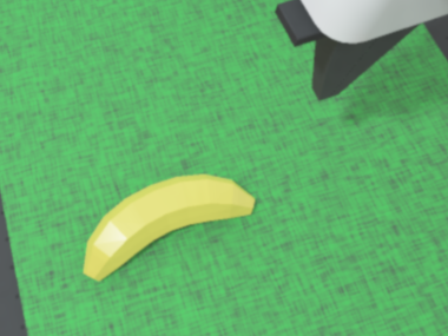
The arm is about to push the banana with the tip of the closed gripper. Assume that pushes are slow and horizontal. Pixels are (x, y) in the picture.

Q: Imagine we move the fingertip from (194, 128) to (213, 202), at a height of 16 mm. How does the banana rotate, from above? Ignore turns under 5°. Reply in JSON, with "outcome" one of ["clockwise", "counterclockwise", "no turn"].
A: {"outcome": "clockwise"}
